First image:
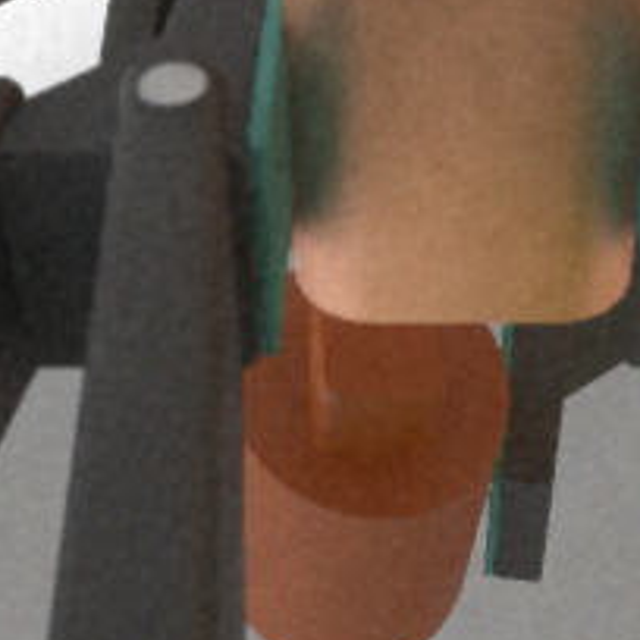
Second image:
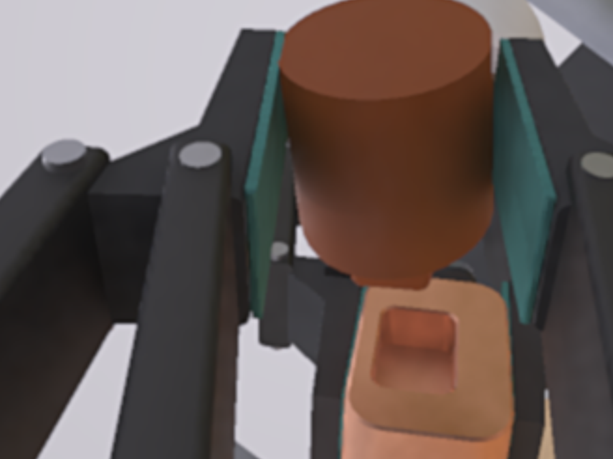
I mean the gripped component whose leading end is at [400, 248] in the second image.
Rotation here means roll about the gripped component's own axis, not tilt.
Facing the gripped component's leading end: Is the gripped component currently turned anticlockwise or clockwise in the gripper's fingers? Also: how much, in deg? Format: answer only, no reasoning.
12 degrees anticlockwise
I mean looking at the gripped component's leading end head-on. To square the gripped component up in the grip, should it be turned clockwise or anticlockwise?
Clockwise
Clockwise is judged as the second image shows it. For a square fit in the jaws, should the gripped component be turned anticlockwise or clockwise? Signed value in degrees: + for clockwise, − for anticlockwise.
-12
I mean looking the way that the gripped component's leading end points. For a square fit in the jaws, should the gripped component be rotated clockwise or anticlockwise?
Anticlockwise
